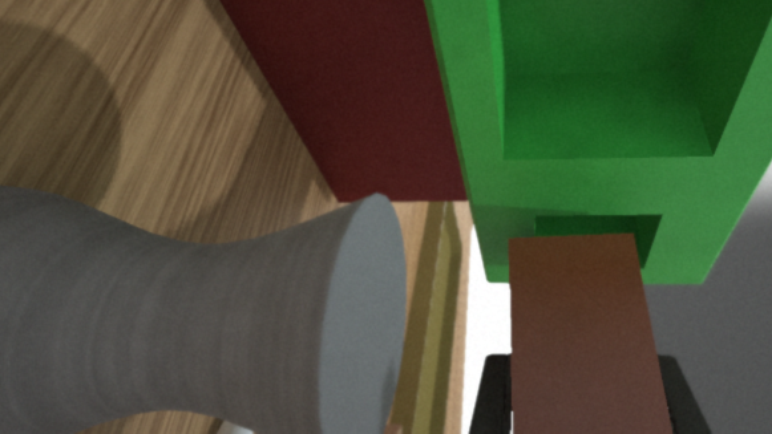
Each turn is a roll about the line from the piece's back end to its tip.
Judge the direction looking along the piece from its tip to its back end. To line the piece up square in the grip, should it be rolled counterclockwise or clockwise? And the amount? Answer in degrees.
0.0°
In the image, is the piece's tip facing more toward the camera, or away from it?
away
